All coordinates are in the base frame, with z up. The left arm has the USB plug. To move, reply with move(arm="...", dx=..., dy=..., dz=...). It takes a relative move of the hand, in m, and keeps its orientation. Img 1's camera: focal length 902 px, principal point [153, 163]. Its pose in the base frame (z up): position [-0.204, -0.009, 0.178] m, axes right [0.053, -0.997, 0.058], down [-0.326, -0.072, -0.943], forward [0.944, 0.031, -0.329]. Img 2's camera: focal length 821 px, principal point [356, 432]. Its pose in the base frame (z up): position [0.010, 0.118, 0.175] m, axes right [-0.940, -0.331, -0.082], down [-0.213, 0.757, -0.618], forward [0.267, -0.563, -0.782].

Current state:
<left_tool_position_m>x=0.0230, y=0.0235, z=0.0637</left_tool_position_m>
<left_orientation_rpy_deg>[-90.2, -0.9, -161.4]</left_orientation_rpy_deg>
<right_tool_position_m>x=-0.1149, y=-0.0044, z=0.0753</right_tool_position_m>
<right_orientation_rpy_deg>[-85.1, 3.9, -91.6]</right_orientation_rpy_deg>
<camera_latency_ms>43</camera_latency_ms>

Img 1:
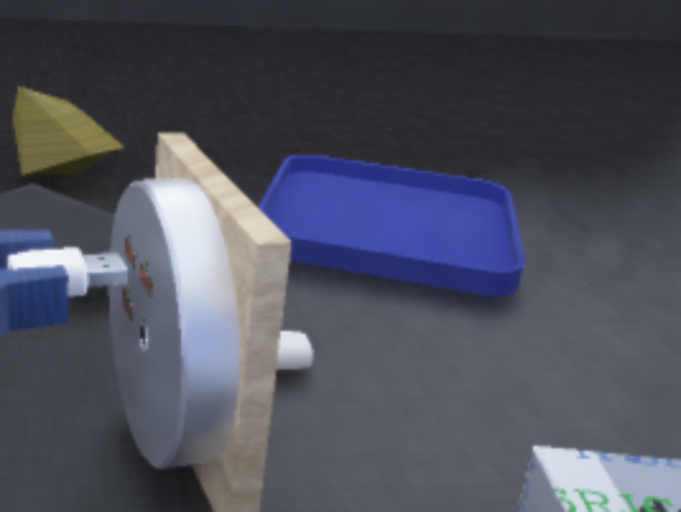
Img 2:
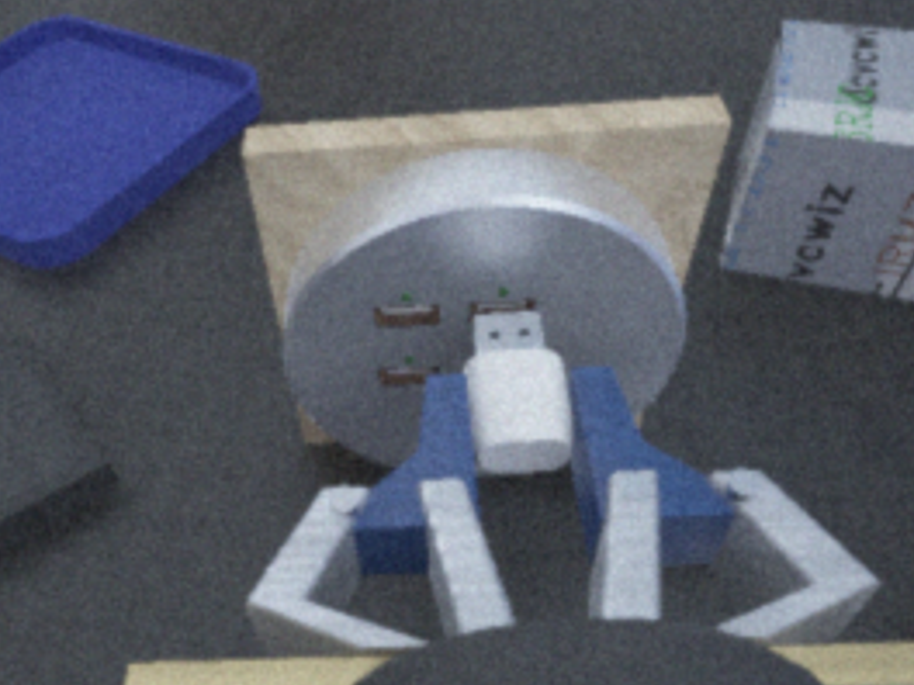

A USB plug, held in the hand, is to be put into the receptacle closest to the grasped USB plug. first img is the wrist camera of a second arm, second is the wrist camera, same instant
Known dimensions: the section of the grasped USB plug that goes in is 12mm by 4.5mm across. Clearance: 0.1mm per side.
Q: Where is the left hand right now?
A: x=0.0230, y=0.0235, z=0.0637

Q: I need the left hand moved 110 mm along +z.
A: move(arm="left", dx=0.0000, dy=0.0000, dz=0.1100)
